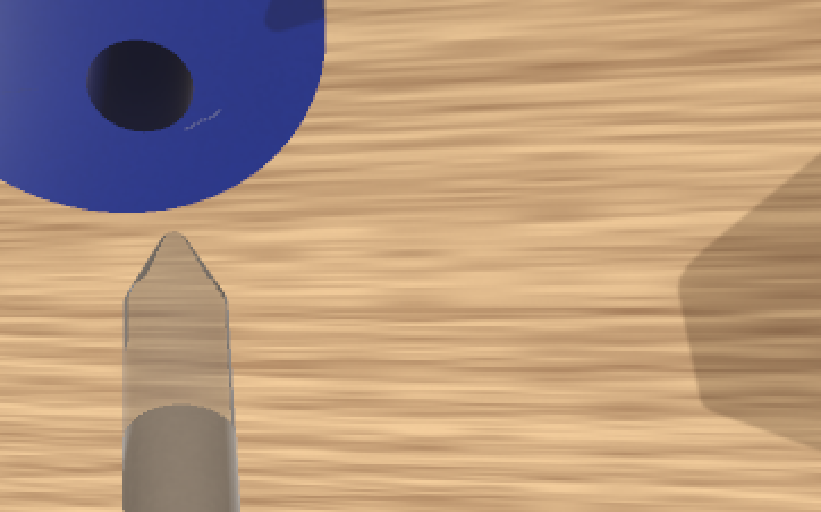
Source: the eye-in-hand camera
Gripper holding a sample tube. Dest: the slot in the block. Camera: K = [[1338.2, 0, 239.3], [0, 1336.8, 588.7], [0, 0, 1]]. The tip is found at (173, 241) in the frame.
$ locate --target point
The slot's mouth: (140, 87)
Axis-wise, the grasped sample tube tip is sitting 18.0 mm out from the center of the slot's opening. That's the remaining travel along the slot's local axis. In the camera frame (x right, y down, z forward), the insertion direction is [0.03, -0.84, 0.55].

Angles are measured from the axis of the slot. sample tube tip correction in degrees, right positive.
5

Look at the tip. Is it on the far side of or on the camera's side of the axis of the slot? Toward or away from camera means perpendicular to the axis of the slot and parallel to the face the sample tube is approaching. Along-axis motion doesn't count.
Far side

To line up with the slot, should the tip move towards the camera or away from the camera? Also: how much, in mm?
4 mm towards

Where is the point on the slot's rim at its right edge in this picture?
(193, 94)

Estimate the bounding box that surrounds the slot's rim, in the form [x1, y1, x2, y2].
[86, 39, 193, 131]

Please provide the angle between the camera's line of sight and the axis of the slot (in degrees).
37

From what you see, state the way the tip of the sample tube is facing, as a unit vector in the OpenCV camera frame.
[-0.05, -0.85, 0.53]

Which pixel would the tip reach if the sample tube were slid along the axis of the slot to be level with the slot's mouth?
(183, 125)

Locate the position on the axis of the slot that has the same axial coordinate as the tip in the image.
(126, 204)
